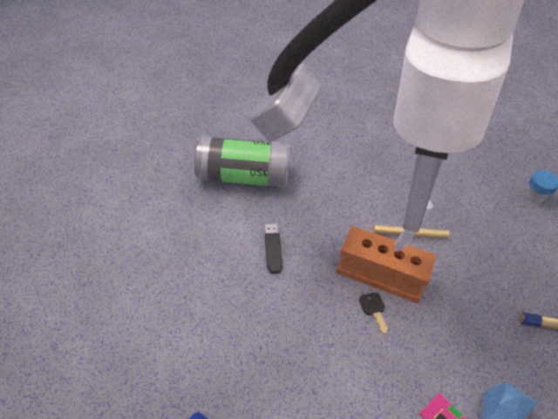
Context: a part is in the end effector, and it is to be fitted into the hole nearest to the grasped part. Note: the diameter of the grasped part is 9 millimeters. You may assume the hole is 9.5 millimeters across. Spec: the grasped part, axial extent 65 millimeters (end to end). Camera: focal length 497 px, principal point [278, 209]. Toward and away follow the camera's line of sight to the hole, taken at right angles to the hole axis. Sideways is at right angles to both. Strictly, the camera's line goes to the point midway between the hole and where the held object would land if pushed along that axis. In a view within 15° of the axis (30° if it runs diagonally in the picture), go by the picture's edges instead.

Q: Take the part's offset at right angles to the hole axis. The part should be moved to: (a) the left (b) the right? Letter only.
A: b

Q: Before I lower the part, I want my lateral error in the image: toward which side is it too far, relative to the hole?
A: The left.

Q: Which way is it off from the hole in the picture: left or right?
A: Left

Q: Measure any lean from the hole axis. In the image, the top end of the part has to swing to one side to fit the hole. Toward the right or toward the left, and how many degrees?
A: Toward the left, 7.7°
